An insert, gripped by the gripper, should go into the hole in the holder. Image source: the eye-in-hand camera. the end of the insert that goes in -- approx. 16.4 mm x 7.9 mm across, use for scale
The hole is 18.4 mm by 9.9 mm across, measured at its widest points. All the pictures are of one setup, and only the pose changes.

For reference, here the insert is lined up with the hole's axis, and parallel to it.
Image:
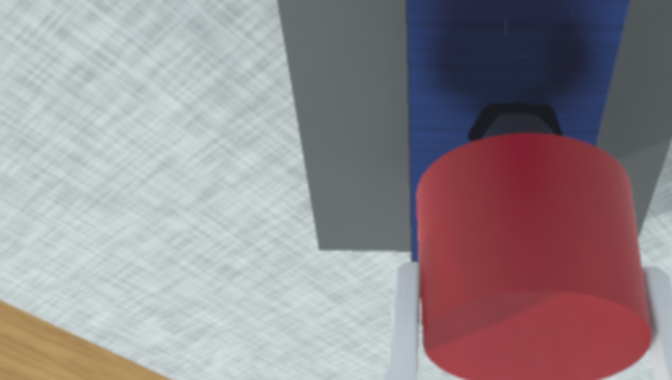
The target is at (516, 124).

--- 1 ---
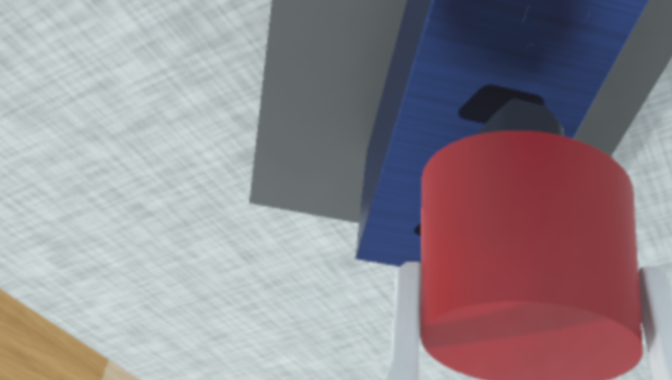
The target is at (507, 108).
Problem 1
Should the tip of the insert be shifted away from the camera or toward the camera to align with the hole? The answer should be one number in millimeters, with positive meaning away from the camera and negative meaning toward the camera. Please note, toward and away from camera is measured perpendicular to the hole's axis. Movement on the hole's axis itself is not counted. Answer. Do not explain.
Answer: 5
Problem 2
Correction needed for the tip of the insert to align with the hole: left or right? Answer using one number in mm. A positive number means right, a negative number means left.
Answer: -3
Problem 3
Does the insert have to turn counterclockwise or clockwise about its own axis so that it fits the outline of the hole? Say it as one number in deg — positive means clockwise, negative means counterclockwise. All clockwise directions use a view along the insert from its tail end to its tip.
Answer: -1
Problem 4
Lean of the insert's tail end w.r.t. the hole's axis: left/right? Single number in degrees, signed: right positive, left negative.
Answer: -3
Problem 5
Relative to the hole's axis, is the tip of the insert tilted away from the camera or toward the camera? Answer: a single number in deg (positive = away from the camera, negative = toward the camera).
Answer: -5
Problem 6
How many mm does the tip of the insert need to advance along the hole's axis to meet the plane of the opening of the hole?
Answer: 8 mm

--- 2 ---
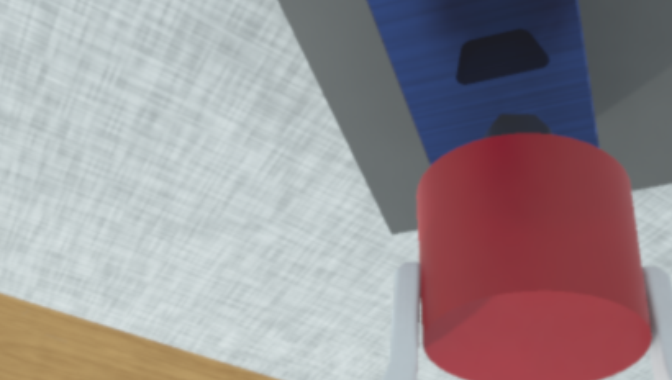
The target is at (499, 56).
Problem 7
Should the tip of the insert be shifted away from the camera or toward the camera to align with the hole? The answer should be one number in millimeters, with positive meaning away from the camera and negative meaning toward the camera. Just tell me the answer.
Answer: -8
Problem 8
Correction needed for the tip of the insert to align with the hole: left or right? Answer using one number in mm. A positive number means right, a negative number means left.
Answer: -2
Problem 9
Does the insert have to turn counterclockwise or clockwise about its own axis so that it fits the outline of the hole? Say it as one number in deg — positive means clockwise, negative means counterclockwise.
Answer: -16
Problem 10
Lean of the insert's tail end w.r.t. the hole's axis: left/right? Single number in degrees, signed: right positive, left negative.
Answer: -1
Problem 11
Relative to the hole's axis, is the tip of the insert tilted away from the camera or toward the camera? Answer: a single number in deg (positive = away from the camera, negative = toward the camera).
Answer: 0
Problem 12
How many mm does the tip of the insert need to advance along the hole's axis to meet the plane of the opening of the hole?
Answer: 11 mm

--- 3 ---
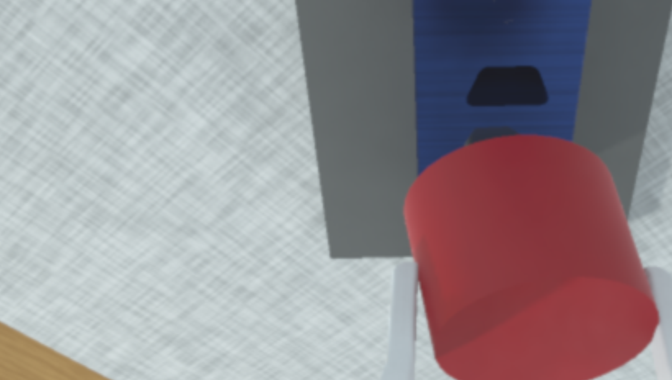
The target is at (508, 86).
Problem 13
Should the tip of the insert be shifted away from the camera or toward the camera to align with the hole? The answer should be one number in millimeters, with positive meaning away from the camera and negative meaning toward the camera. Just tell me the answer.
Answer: 4
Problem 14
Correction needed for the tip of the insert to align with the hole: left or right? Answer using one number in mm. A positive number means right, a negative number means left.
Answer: 5
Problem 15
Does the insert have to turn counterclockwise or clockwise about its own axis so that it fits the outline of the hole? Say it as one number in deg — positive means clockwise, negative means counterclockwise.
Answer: -1
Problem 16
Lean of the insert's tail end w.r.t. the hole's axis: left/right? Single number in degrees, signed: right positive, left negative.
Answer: 5
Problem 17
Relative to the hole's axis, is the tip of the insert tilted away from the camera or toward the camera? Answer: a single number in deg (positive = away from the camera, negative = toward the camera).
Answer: -4
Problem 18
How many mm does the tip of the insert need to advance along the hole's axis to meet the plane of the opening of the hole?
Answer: 25 mm

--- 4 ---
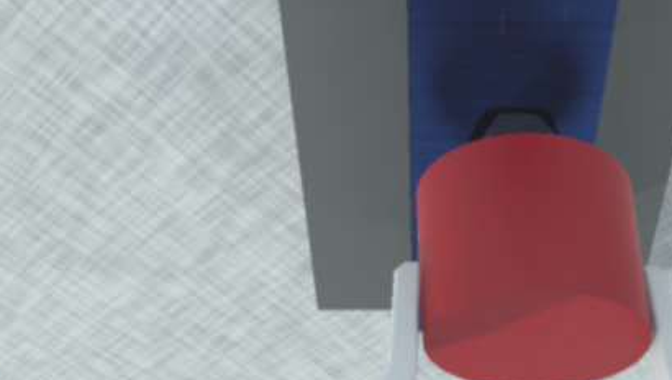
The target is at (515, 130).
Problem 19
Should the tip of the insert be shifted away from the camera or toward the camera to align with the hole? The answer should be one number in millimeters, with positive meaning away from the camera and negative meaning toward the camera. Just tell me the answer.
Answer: 2
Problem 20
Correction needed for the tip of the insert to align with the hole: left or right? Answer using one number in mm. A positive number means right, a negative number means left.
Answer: 0
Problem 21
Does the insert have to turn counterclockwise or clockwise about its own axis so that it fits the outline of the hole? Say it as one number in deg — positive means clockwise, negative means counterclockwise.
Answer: 0
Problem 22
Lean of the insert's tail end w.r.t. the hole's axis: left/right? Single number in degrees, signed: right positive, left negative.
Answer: -3
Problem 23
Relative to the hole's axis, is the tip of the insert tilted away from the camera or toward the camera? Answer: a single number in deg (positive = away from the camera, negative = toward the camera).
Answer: -11
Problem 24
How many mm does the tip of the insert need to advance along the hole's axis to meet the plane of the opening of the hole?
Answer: 2 mm

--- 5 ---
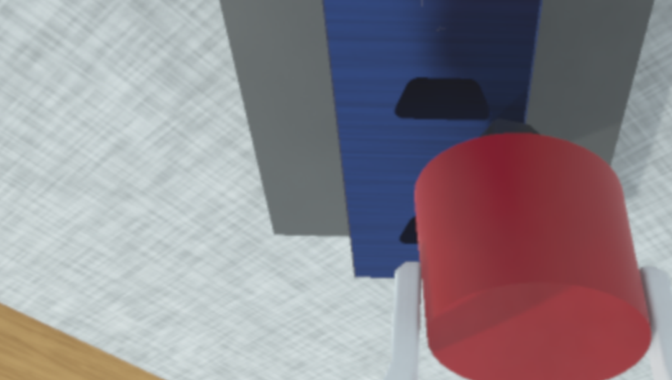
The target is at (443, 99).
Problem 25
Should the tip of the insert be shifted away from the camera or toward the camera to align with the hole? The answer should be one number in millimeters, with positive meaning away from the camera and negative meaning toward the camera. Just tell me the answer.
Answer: -7
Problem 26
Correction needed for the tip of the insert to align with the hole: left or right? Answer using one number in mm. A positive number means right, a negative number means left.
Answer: -12
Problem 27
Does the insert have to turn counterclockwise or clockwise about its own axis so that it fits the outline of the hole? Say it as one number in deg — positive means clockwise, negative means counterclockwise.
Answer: -14
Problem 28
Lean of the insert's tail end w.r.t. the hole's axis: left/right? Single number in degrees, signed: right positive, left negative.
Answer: 3
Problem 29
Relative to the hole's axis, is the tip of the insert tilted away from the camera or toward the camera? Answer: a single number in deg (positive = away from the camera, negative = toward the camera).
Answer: 3
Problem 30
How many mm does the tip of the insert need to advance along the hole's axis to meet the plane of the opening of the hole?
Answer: 2 mm

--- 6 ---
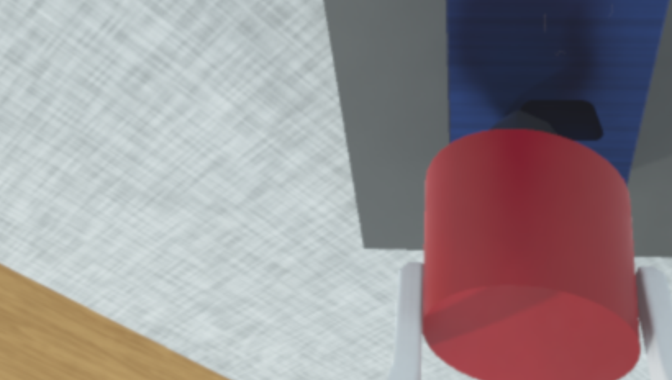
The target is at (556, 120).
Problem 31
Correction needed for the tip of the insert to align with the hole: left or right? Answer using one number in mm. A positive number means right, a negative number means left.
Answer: 6
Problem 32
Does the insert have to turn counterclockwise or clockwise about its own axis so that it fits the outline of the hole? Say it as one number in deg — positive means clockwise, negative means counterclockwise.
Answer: -28
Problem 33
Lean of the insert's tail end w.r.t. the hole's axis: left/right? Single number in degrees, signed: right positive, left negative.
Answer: 0
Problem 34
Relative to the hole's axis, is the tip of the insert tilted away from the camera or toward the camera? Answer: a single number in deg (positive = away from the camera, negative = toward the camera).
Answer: 0
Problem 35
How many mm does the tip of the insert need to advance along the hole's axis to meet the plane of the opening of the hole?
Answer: 1 mm
